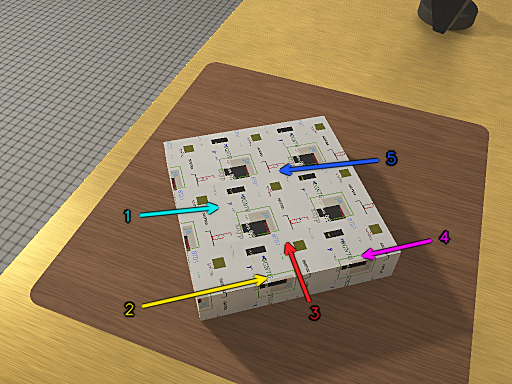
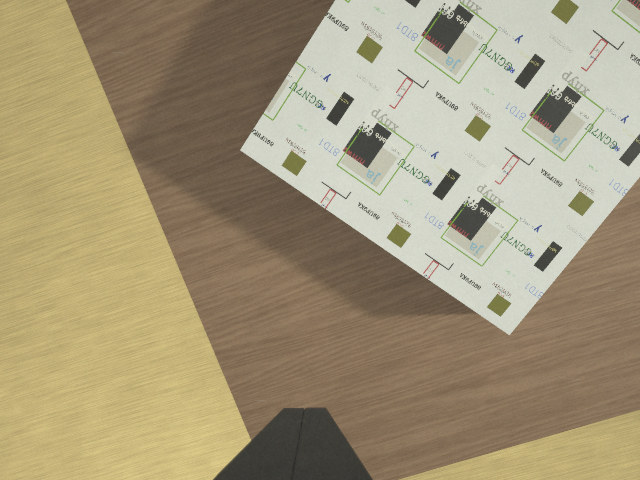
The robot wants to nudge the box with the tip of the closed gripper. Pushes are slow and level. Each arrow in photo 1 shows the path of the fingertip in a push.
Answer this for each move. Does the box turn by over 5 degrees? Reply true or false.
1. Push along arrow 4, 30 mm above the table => true
